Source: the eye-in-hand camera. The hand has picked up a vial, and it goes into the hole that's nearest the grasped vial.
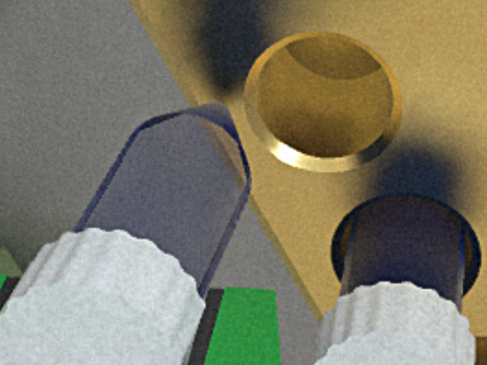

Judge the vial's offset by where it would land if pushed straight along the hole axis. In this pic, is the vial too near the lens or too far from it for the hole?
Too far
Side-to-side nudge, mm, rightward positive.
10.1 mm
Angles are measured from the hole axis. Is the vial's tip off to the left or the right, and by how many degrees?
The right, 5°
